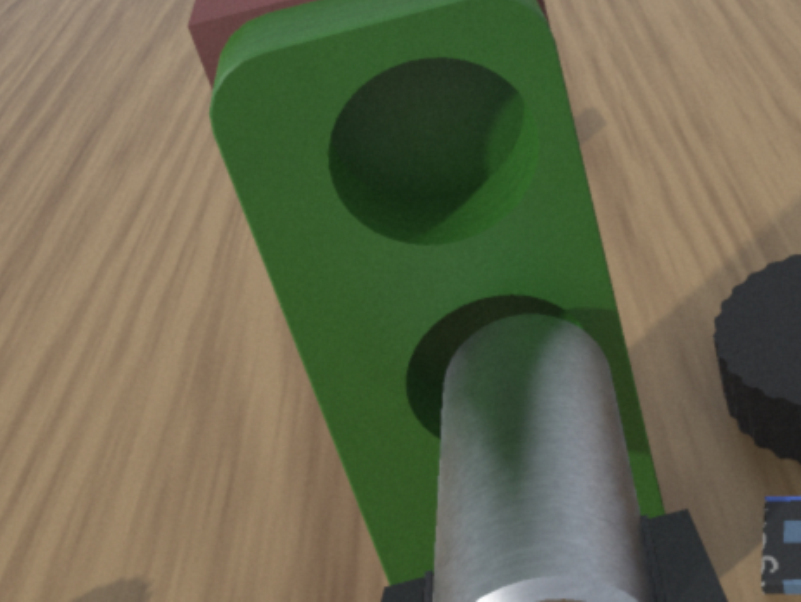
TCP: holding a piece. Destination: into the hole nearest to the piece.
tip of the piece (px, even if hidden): (527, 384)
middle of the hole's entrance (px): (501, 375)
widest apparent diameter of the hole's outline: 190 px
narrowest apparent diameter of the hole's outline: 151 px
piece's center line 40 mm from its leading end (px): (540, 542)
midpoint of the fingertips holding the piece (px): (544, 569)
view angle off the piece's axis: 32°
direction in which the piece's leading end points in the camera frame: [-0.11, -0.29, 0.95]
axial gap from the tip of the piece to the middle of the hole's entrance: 5 mm
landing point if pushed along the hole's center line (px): (522, 364)
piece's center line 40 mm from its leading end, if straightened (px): (574, 564)
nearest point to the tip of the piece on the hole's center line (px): (505, 394)
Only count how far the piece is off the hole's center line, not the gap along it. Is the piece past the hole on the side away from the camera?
No
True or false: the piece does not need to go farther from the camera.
False
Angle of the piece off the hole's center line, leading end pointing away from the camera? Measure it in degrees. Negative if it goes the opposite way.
7
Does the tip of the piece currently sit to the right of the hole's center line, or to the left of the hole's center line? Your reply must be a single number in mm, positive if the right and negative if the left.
4
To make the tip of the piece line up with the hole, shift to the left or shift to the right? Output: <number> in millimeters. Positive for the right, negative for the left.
-4
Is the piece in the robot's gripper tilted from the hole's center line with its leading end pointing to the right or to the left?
right
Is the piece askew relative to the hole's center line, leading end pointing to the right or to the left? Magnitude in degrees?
right, 6°
